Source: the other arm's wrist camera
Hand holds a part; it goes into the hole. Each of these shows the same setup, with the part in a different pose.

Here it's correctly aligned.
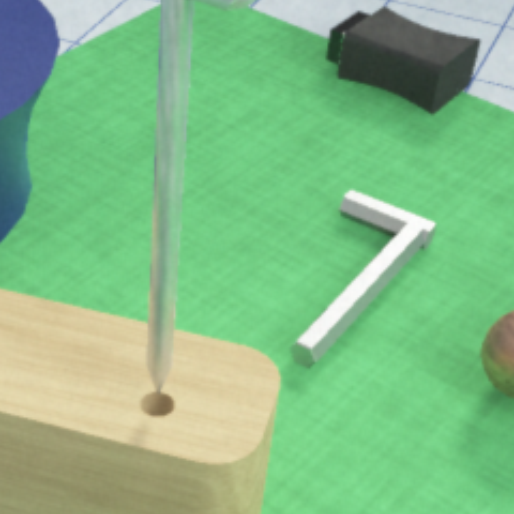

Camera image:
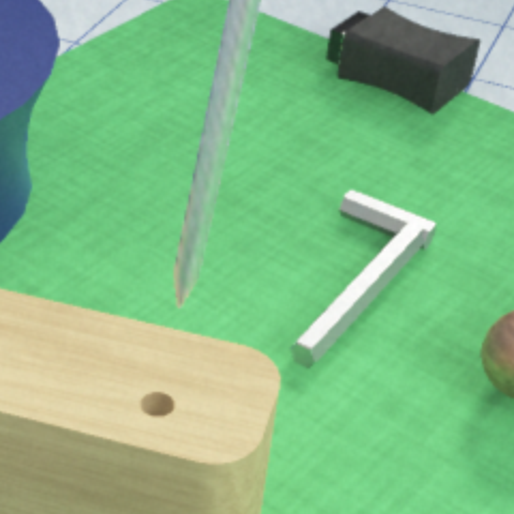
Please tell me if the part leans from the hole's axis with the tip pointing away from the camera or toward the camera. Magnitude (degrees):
7° toward
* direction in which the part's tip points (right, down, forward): [-0.16, 0.80, 0.58]

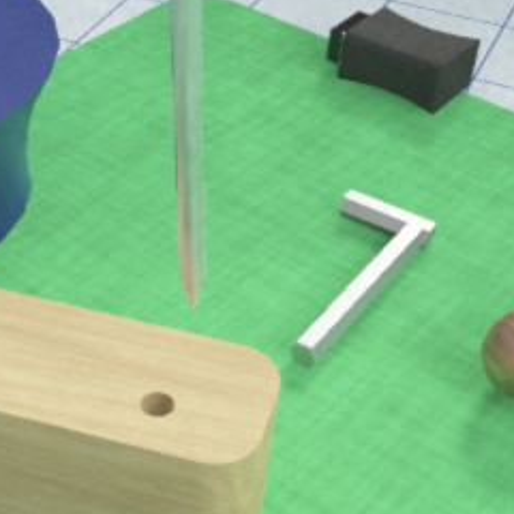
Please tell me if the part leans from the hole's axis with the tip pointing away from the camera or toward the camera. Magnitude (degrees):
2° away
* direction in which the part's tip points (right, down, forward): [0.05, 0.71, 0.70]

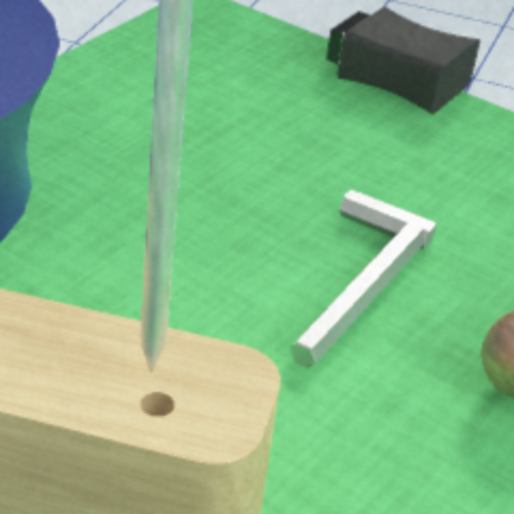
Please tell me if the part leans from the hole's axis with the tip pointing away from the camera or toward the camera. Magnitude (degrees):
1° toward
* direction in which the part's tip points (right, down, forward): [-0.04, 0.74, 0.67]

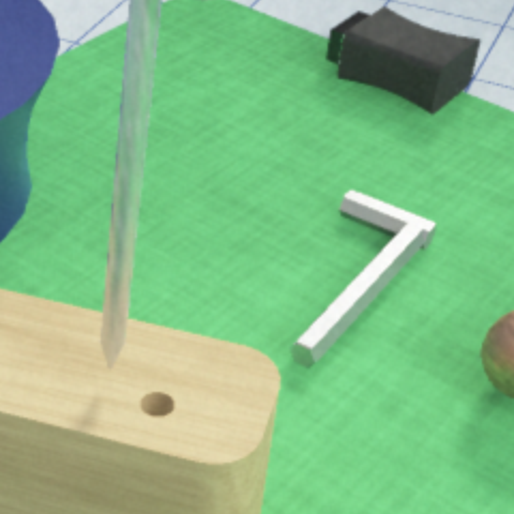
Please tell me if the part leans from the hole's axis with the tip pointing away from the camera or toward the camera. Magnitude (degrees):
2° away
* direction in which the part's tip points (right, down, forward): [-0.08, 0.71, 0.70]

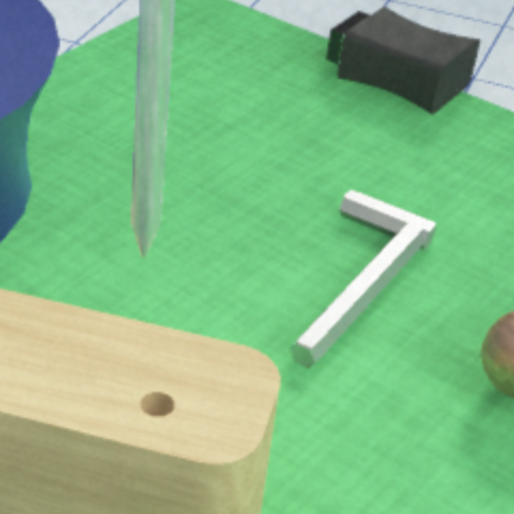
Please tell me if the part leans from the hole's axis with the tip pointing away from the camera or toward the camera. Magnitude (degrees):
2° away
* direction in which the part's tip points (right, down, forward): [-0.03, 0.71, 0.71]

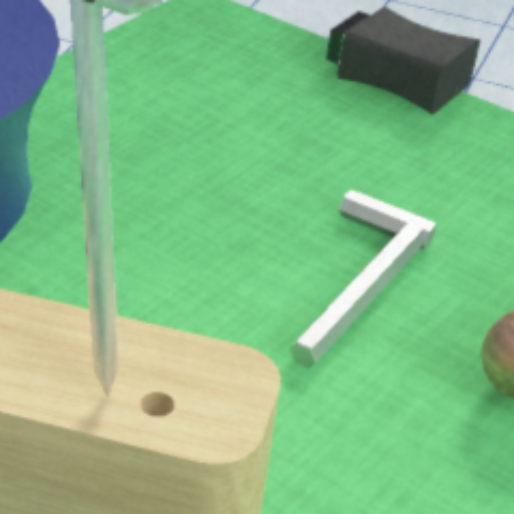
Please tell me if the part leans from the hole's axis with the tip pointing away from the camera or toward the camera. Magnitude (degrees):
2° toward
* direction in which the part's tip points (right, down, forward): [0.02, 0.75, 0.66]

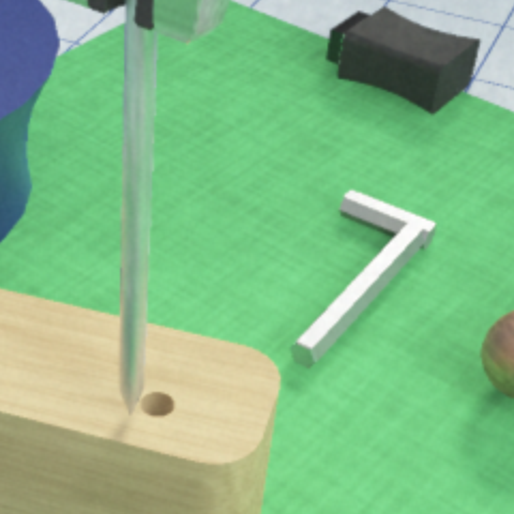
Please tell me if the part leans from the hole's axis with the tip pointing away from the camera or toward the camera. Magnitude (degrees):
0°
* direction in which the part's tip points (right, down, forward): [-0.02, 0.73, 0.68]
